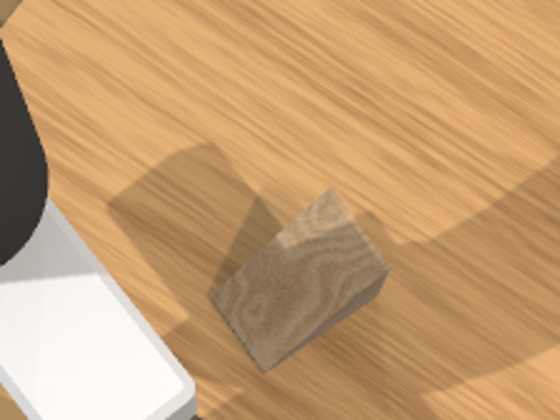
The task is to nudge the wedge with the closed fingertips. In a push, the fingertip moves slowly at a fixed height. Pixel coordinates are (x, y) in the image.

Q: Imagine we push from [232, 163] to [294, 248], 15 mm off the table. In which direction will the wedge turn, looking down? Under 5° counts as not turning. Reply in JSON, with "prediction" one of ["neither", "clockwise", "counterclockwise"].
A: {"prediction": "neither"}
